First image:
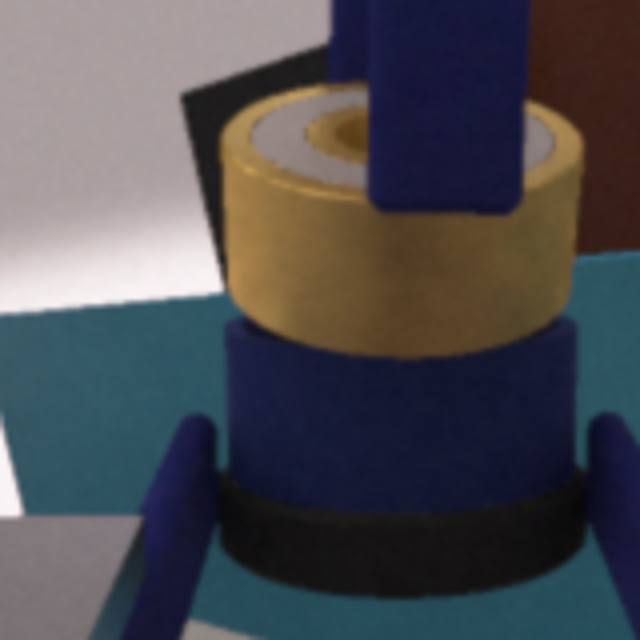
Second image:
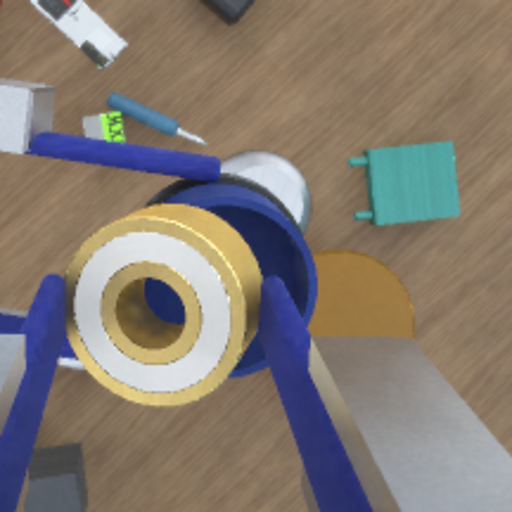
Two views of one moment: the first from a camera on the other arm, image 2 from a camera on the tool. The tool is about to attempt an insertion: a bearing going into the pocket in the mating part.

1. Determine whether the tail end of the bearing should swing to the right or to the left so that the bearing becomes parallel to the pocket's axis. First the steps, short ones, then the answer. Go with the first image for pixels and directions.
Leading end at (399, 275)
10 mm back along its center line: (401, 193)
If it were straight, that would be at (398, 187)
The difference has a component of 2.4 px to the right
At about 8.93 px/mm, that's 2.4 / 8.93 = 0.3 mm
Its tail end leans asin(0.3 / 10) = 2° that way, so its leading end points to the left
=> left
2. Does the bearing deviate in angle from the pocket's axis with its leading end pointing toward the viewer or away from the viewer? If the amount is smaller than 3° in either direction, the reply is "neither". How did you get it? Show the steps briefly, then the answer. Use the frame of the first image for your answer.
If it were straight, the bearing would be seen about 84° from end-on
It's seen about 65° from end-on
Its tail end leans 84 - 65 = 19° toward the viewer, so its leading end points away from the viewer
=> away
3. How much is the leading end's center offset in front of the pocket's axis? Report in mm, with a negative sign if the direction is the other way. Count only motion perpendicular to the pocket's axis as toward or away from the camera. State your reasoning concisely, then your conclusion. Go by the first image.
The first image: leading end at (399, 275), pocket at (400, 322)
The second image: leading end at (176, 291), pocket at (223, 289)
Let g be the gap along the axis, d the offset away from the first image's camera, and s the offset to the right in the first image
s ≈ -0.1 mm
In the first image it looks 5.4 mm out along the axis: 0.99 g + 0.14 d = 5.4
In the second image it looks -10.0 mm across the axis (right is positive): 0.9 d - 0.44 s = -10.0
Solving: g = 7.0 mm, d = -11.2 mm
=> 11.2
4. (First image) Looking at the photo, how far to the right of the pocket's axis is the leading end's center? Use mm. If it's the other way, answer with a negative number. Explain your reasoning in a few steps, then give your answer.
Leading end at (399, 275), pocket at (400, 322)
Gap along the axis ≈ 7.0 mm
Pushed straight in, it lands at (399, 335)
Its miss has a component of 1.1 px to the left
Scale that way ≈ 8.39 px/mm
Offset = 1.1 / 8.39 = 0.1 mm
=> -0.1
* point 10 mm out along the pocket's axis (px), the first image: (400, 241)
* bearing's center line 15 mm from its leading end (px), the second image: (153, 311)
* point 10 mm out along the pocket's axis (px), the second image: (227, 303)
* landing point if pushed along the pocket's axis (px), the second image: (175, 282)
